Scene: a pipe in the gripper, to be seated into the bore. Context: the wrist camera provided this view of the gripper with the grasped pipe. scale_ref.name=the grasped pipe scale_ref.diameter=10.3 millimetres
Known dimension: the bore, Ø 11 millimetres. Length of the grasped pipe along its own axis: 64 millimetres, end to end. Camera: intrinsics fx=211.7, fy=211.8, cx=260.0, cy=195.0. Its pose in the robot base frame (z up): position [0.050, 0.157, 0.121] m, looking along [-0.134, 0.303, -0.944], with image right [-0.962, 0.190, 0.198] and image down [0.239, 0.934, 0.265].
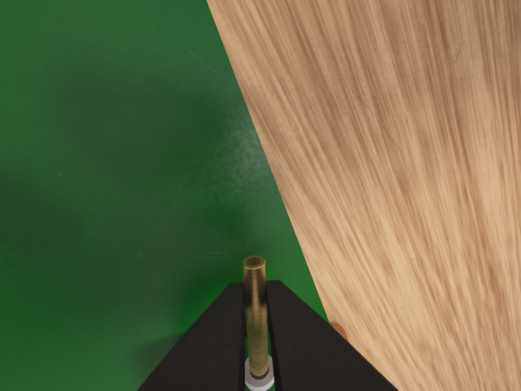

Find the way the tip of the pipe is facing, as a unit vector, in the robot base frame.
[0.16, 0.99, -0.02]

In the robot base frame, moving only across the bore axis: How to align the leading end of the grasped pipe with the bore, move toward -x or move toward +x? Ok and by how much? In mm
0.0 mm

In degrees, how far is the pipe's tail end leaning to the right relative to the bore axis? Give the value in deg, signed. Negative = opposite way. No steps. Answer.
2.8

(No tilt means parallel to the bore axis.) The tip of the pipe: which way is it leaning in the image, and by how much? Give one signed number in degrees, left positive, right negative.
2.8°

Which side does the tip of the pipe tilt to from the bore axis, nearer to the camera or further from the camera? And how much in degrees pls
further, 0.7°

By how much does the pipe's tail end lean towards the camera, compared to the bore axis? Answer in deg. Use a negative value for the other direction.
0.7

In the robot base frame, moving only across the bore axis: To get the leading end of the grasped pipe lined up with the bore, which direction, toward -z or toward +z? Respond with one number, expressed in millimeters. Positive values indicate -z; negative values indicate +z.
0.2

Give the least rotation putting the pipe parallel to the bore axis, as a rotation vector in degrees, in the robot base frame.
[1, 0, 3]
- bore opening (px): x=259, y=368
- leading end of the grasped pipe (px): x=258, y=365
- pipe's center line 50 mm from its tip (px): x=254, y=287
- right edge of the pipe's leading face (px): x=268, y=363
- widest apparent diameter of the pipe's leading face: 20 px
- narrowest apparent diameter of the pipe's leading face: 19 px
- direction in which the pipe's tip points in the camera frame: [0.03, 0.96, 0.29]
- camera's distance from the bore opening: 14.7 cm
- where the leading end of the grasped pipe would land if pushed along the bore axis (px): x=259, y=368
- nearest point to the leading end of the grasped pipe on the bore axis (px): x=258, y=364
